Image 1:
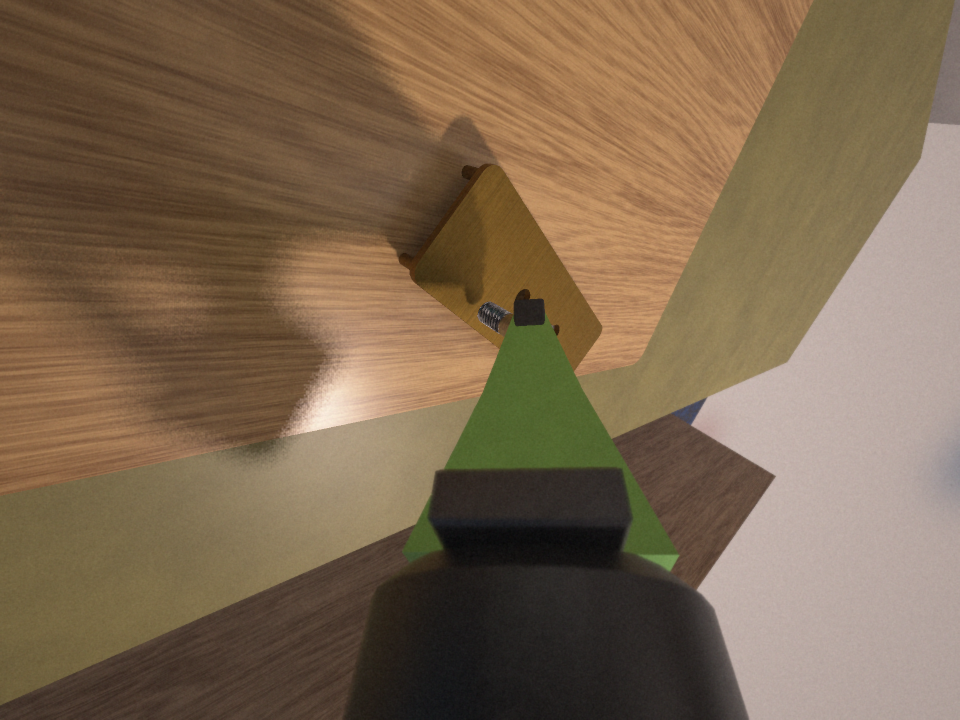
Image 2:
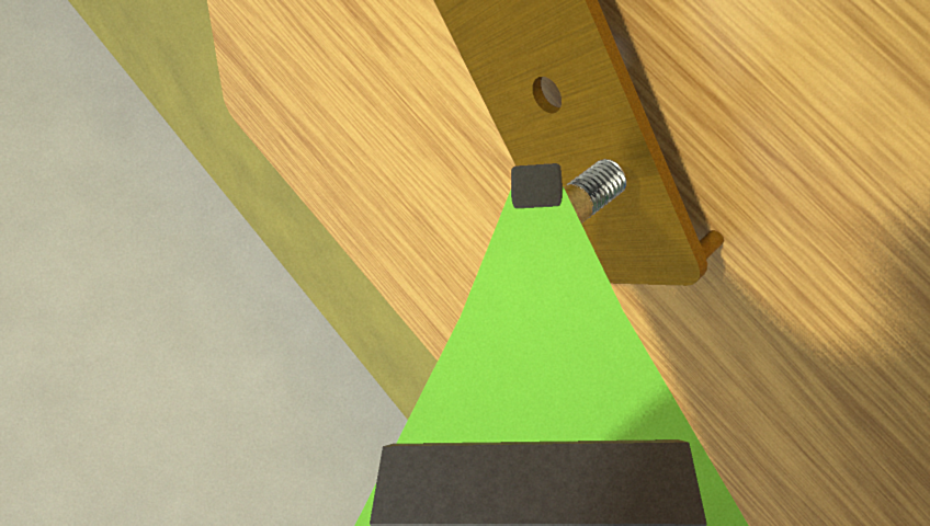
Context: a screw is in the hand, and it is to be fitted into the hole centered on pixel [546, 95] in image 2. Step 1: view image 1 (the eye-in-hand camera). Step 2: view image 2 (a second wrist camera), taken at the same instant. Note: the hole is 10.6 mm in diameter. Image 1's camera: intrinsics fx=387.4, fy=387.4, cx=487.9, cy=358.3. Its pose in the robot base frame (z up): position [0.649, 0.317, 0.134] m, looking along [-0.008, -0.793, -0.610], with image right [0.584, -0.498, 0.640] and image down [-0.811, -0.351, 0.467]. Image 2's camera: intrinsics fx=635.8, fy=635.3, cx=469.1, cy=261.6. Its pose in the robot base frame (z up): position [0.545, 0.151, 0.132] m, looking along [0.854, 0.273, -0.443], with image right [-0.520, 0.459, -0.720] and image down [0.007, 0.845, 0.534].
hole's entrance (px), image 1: (522, 299)
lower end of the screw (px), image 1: (485, 311)
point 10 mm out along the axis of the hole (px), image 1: (537, 307)
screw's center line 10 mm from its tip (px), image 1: (501, 321)
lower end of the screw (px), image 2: (611, 175)
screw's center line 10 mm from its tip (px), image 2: (586, 194)
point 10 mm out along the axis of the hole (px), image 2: (521, 110)
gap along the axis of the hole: 7 mm
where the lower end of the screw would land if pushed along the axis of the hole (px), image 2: (627, 163)
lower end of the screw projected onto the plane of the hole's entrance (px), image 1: (476, 305)
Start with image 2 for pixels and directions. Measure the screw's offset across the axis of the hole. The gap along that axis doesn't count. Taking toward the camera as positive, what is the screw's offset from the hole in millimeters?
11 mm
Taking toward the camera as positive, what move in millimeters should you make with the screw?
-11 mm
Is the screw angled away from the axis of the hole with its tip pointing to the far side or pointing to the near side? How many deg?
0 degrees
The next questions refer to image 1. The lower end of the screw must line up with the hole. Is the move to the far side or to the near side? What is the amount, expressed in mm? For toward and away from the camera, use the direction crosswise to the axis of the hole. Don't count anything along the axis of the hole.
26 mm to the far side
